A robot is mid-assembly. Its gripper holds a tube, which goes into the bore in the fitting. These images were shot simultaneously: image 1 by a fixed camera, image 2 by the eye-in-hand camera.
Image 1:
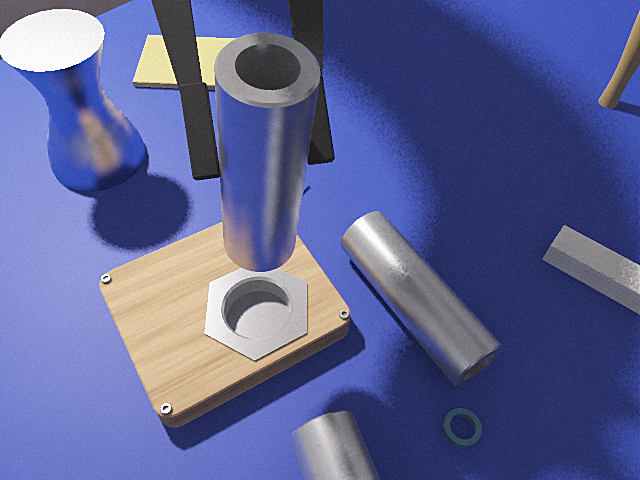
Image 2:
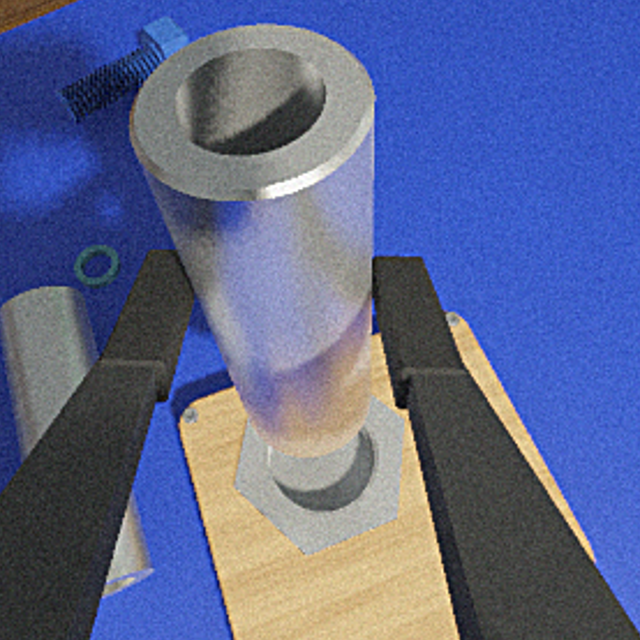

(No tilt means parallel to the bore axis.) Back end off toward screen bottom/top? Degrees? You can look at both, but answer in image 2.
Toward screen top, 5°

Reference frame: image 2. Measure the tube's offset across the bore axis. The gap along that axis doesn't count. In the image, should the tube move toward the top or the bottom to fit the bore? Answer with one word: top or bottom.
bottom

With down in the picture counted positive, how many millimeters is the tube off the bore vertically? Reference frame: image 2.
-2.3 mm

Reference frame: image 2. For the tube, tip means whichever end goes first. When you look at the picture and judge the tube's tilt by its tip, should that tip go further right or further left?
The tip should go further left.

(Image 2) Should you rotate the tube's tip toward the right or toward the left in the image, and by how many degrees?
Toward the left, 4°
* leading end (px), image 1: [259, 240]
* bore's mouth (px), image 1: [257, 307]
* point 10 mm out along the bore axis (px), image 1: [256, 298]
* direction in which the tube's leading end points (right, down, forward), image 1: [-0.12, 0.52, 0.85]
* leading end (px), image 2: [306, 391]
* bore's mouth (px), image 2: [321, 452]
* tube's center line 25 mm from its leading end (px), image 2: [299, 353]
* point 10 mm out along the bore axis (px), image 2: [321, 446]
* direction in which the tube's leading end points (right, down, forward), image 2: [0.11, 0.61, 0.79]
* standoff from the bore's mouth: 67.9 mm
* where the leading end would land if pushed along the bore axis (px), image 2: [307, 446]
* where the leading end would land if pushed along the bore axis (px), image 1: [266, 309]

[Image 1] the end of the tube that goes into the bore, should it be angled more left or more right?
right

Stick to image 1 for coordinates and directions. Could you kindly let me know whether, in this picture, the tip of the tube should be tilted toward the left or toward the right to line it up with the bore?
The tip should be tilted toward the right.
